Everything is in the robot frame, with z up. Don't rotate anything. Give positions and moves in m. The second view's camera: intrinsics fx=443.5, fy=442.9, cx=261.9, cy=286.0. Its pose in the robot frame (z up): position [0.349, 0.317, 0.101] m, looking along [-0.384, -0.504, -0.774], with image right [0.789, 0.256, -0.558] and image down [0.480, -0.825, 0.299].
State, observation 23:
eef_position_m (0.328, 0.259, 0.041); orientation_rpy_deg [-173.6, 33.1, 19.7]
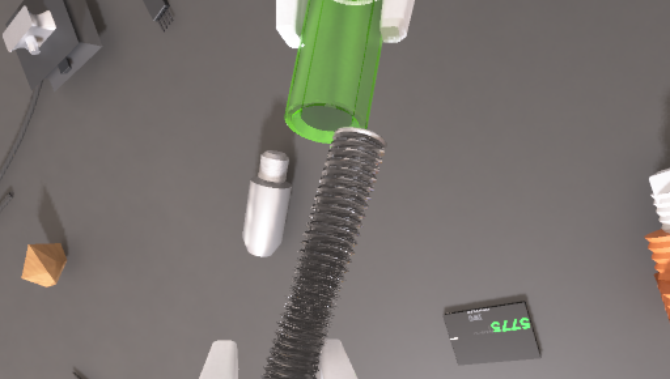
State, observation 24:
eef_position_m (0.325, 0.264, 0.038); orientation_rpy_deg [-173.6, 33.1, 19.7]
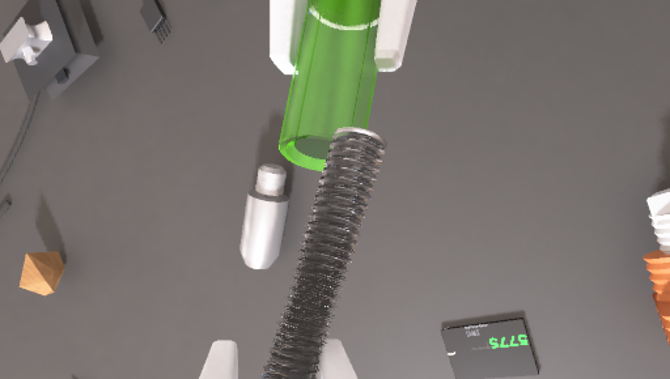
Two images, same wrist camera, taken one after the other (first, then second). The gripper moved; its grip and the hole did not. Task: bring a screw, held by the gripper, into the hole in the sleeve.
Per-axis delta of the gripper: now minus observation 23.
(-0.003, 0.005, -0.003)
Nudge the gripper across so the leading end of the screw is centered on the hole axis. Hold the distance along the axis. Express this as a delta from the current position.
(-0.009, -0.008, -0.006)
